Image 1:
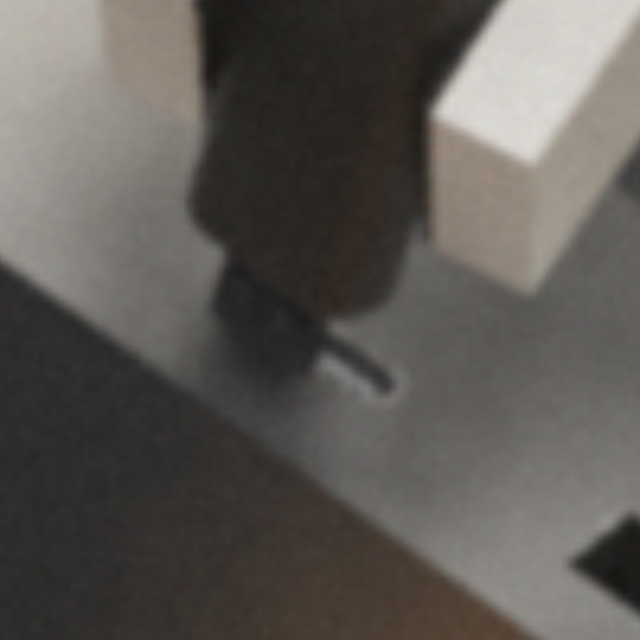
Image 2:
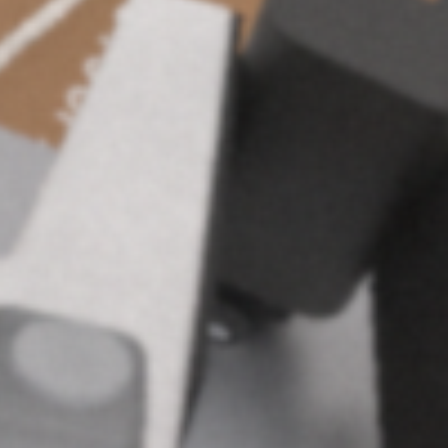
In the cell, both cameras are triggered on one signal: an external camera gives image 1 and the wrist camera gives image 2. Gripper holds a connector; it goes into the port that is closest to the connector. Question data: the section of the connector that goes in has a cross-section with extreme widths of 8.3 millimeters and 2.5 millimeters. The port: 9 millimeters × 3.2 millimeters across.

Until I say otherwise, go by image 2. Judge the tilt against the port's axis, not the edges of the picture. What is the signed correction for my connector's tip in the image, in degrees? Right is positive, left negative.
2°

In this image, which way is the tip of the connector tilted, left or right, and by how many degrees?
Left, 2 degrees

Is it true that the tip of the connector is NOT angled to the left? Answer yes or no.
no

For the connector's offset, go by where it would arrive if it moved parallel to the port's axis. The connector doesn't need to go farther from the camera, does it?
No, it doesn't.

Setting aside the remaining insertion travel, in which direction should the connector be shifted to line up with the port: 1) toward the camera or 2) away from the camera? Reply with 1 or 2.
1

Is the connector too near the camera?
No

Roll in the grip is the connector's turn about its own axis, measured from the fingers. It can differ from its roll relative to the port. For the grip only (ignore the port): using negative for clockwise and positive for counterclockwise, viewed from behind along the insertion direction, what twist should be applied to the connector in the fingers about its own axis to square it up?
13°

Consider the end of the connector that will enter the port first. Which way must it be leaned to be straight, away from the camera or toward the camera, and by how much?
Toward the camera, 3°

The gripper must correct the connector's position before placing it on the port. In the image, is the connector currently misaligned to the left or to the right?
To the right

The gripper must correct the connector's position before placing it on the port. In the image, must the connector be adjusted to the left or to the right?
To the left

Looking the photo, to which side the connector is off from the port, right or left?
Right
